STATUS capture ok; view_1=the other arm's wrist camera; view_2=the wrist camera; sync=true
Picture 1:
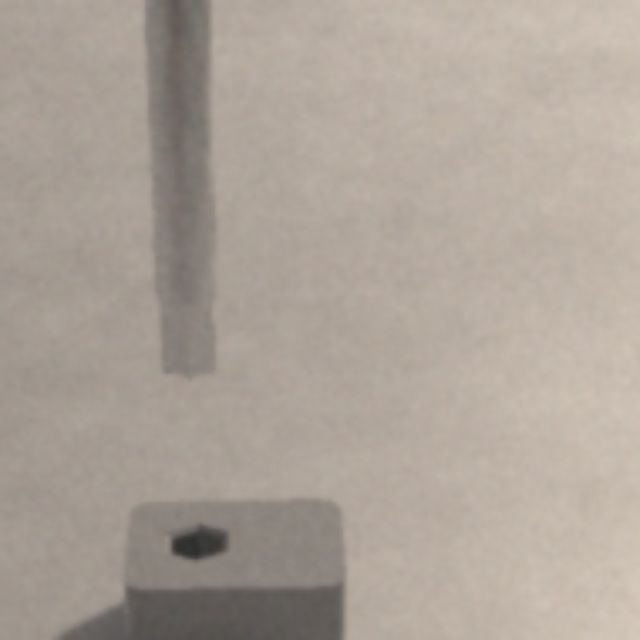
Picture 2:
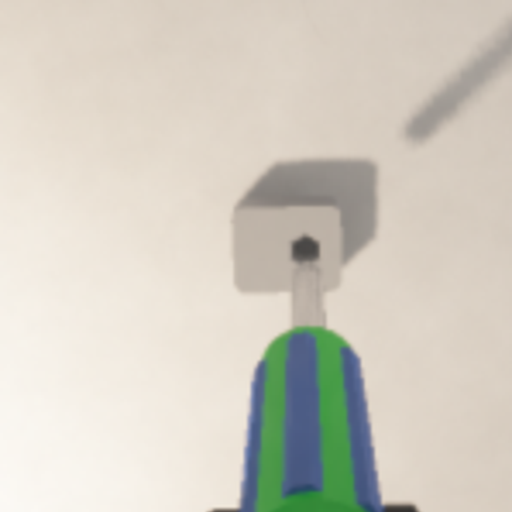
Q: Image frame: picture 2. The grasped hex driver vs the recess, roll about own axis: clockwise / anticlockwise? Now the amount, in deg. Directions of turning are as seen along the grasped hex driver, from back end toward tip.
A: Hard to tell from this view: somewhere between 4° clockwise and 23° anticlockwise. A closer look or another angle would help.
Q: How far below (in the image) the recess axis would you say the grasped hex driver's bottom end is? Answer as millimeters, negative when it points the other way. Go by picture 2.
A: 0
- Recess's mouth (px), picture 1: [197, 541]
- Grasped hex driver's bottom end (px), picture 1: [189, 367]
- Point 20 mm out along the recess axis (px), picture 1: [192, 407]
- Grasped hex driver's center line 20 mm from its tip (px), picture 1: [184, 220]
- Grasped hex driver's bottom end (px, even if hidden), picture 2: [307, 275]
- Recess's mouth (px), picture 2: [305, 250]
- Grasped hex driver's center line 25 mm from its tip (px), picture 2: [307, 304]
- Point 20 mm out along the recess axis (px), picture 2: [306, 269]
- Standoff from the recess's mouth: 26 mm
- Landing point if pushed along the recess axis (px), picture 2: [306, 250]
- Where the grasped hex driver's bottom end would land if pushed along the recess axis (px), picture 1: [195, 542]
